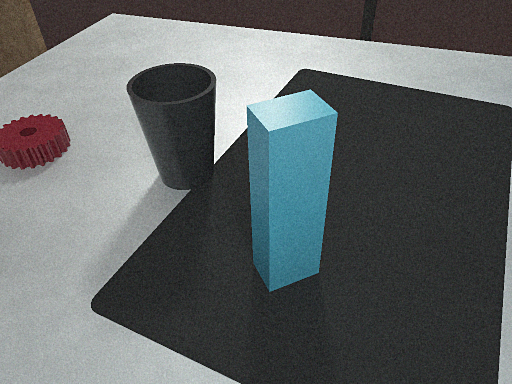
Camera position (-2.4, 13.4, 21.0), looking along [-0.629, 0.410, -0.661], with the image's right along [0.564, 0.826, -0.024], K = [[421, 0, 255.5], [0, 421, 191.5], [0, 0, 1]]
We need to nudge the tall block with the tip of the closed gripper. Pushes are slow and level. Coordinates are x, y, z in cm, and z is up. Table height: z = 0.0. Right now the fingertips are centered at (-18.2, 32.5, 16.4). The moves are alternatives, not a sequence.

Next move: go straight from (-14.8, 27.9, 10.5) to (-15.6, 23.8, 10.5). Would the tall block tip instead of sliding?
Yes

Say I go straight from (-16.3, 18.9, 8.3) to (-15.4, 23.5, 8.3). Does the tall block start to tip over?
Yes
